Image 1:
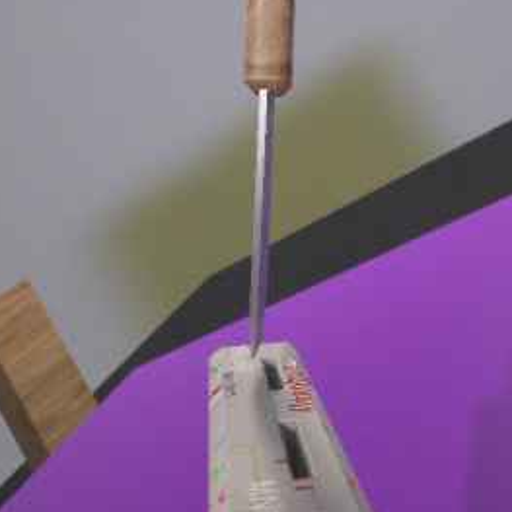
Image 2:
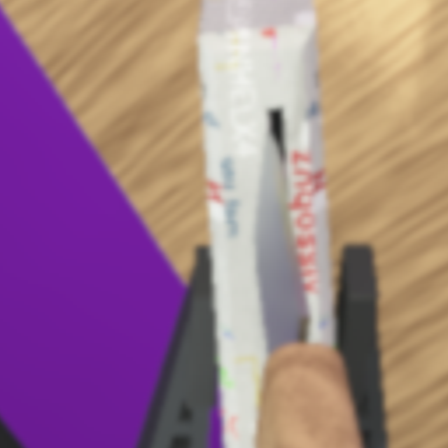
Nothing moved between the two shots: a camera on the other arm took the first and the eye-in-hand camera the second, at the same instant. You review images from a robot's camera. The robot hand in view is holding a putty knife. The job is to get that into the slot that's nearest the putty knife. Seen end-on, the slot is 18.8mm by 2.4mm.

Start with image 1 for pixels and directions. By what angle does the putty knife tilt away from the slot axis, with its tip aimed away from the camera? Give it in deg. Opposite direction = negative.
-0.3
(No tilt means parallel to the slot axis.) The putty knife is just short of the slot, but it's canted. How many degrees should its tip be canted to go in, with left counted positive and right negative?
-4.8°
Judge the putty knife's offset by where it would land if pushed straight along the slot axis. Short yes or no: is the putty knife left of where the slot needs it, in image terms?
Yes
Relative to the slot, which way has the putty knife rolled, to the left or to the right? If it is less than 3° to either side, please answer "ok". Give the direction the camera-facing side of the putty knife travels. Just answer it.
left
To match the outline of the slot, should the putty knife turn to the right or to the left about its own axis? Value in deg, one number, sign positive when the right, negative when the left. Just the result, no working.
10.0
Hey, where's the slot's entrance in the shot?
(272, 371)
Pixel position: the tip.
(256, 347)
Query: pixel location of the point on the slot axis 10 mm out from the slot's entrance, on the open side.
(270, 311)
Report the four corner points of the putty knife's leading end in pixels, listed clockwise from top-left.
(259, 337), (262, 337), (254, 359), (250, 359)
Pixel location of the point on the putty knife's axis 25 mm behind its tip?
(263, 203)
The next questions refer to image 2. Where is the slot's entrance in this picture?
(279, 167)
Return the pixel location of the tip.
(261, 178)
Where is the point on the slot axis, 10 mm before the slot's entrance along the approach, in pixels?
(280, 203)
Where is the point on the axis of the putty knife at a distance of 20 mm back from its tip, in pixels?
(274, 256)
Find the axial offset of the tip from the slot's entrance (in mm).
4
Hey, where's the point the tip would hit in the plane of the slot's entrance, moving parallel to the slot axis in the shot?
(261, 164)
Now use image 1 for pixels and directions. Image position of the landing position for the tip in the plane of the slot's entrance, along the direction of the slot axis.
(257, 372)
